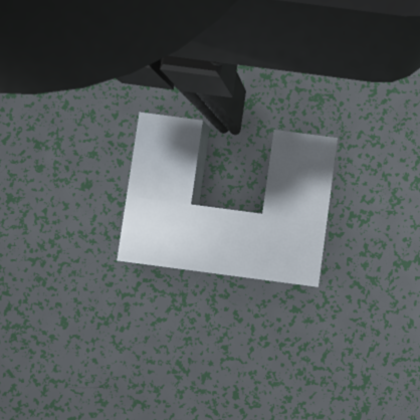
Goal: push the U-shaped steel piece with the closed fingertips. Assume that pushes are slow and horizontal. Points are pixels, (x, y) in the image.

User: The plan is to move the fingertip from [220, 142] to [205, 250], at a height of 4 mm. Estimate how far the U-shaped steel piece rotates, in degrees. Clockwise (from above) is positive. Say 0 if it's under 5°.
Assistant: -20
